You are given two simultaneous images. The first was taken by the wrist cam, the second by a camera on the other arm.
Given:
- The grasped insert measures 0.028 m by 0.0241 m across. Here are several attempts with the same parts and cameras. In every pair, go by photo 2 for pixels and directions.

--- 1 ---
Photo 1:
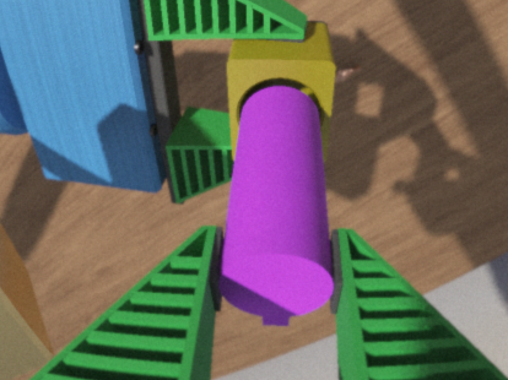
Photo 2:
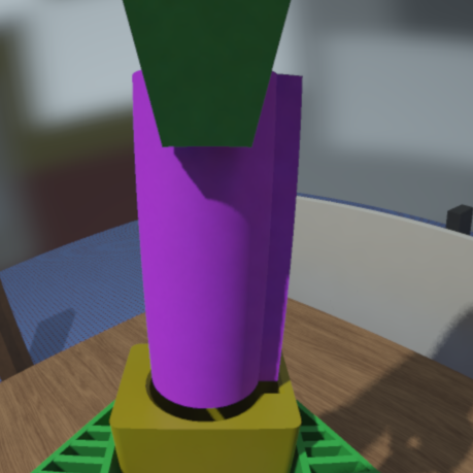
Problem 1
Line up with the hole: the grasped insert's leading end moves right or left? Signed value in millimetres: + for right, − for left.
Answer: 0.0

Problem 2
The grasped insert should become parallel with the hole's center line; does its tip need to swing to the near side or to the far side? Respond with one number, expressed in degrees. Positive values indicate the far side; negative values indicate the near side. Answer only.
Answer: 0.0

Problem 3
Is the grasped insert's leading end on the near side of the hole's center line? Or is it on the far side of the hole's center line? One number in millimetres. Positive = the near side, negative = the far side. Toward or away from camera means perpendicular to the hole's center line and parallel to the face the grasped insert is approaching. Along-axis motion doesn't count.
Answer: 0.0

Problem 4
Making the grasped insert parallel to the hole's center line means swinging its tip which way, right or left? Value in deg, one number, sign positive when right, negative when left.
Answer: 0.0

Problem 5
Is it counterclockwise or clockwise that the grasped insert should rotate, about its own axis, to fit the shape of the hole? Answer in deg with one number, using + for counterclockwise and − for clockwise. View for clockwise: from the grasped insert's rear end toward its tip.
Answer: 0.0

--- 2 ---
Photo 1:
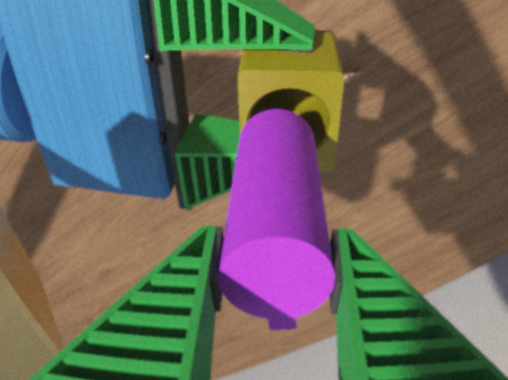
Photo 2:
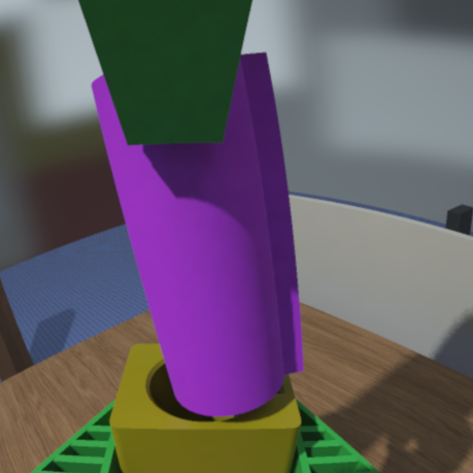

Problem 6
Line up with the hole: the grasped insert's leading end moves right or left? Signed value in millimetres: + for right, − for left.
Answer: -5.0

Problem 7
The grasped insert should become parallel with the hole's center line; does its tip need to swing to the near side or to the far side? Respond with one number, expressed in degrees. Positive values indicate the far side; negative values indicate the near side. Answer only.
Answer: 0.3

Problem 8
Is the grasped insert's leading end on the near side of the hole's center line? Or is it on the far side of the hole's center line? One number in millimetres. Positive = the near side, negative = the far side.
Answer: 3.8

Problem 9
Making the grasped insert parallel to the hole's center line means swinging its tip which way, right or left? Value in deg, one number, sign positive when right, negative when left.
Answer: -10.5

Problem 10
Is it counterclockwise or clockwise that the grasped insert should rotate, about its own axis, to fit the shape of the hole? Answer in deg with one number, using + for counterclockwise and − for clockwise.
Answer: -5.8
